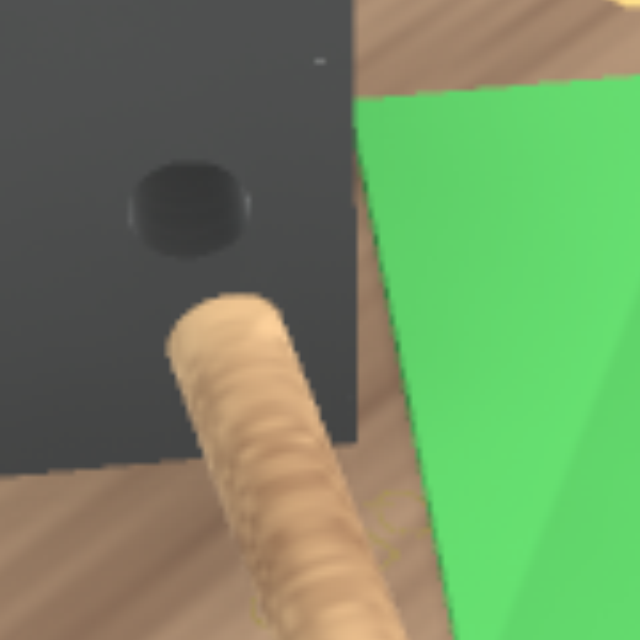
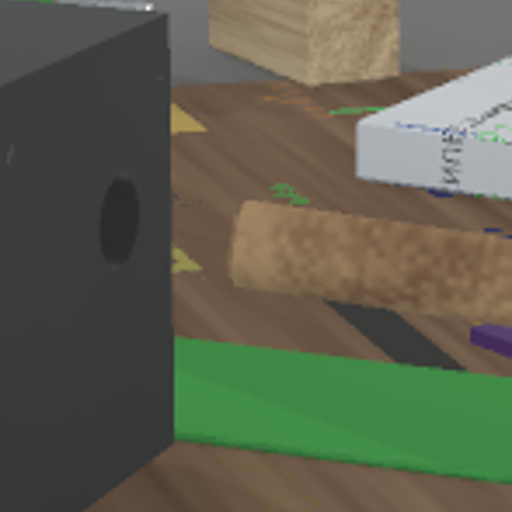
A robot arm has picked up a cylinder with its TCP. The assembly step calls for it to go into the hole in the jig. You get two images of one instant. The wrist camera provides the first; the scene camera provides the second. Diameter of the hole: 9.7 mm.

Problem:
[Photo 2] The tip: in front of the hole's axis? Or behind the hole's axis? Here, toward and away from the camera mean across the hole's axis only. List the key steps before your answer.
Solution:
Photo 2: tip at (236, 242), hole at (119, 221)
Photo 1: tip at (222, 331), hole at (188, 210)
Let g be the gap along the axis, d the offset away from photo 2's camera, and s the offset downward in photo 2
s ≈ 0.8 mm
In photo 2 it looks 12.0 mm out along the axis: 0.91 g + 0.41 d = 12.0
In photo 1 it looks 1.5 mm across the axis (right is positive): 0.95 d - 0.3 s = 1.5
Solving: g = 12.4 mm, d = 1.8 mm
So: Behind
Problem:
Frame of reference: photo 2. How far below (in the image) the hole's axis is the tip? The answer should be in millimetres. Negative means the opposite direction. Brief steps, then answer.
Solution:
Tip at (236, 242), hole at (119, 221)
Gap along the axis ≈ 12.3 mm
Pushed straight in, it lands at (125, 230)
Its miss has a component of 7.5 px toward the bottom of the picture
Scale that way ≈ 9.7 px/mm
Offset = 7.5 / 9.7 = 0.8 mm
So: 0.8
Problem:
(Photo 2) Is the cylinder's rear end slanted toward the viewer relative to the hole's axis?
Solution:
No
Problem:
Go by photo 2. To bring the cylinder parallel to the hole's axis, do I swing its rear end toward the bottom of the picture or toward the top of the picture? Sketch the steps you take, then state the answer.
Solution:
Tip at (236, 242)
20 mm back along its center line: (429, 270)
If it were straight, that would be at (421, 263)
The difference has a component of 6.5 px toward the bottom of the picture
At about 9.91 px/mm, that's 6.5 / 9.91 = 0.7 mm
Its rear end leans asin(0.7 / 20) = 2° that way, so its tip points toward the top of the picture
So: Up
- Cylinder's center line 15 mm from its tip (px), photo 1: (280, 484)
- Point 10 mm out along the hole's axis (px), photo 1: (199, 299)
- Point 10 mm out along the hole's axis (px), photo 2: (209, 231)
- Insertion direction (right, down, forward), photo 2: [-0.95, -0.14, 0.30]
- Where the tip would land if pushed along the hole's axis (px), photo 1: (209, 221)
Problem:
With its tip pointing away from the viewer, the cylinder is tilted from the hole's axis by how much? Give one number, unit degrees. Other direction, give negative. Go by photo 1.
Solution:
-5
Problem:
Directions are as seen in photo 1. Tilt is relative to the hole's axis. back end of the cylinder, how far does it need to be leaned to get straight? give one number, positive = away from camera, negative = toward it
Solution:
-5°
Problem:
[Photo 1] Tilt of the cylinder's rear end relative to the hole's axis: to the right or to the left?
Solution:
Right
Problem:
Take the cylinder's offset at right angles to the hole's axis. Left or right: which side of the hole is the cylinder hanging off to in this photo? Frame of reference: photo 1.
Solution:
right
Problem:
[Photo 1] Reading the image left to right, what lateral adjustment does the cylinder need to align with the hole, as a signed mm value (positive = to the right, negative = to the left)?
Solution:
-1.5 mm
